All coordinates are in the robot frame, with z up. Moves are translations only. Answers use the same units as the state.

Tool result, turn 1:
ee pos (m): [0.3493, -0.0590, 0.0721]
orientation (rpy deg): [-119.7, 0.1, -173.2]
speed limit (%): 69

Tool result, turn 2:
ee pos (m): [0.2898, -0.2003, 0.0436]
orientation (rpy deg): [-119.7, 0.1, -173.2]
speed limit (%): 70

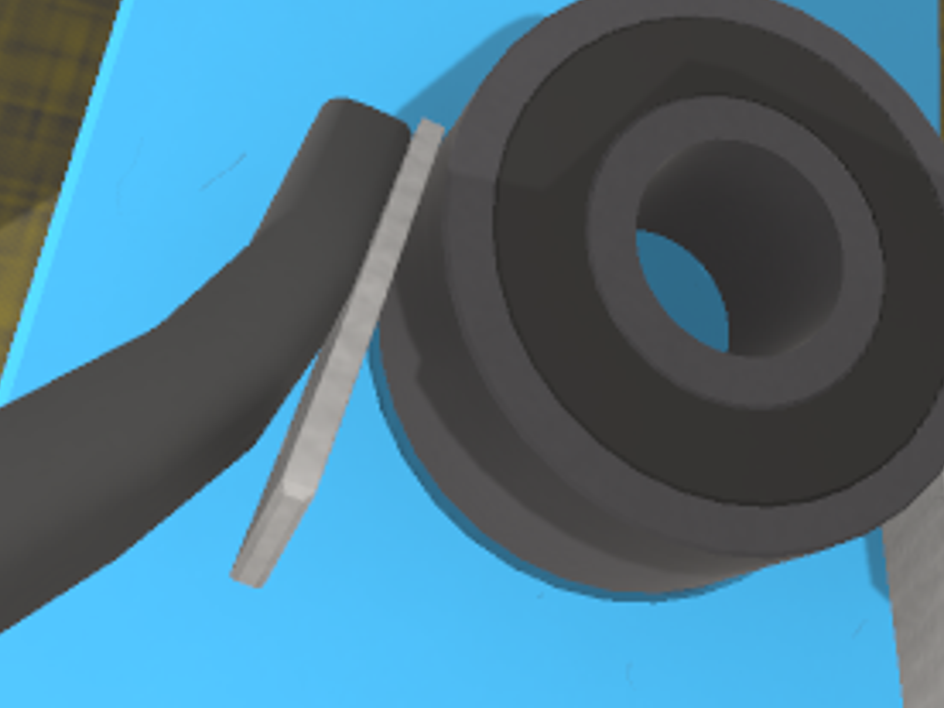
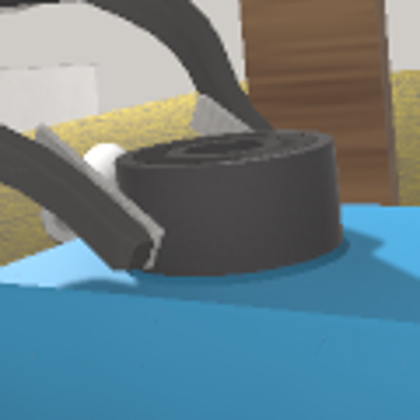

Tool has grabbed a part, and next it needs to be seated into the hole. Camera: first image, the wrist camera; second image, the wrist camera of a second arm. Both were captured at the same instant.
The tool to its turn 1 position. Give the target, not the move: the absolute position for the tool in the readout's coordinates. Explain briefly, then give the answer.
Now at [0.2898, -0.2003, 0.0436]
Move by [0.0595, 0.1413, 0.0285]
x: 0.2898 + 0.0595 = 0.3493
y: -0.2003 + 0.1413 = -0.0590
z: 0.0436 + 0.0285 = 0.0721
Final answer: [0.3493, -0.0590, 0.0721]
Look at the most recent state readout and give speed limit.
70%
